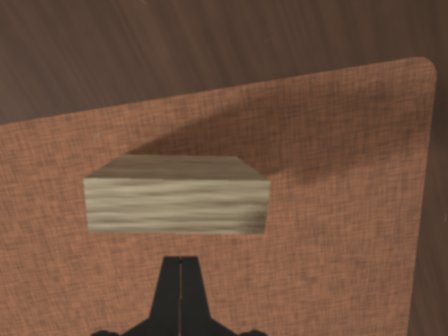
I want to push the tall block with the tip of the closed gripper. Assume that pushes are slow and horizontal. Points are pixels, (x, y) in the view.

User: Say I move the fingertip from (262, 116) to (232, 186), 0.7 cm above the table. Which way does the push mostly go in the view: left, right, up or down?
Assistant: down

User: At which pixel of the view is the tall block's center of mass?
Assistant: (178, 186)

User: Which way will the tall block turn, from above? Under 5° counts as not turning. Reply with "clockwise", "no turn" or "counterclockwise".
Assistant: clockwise
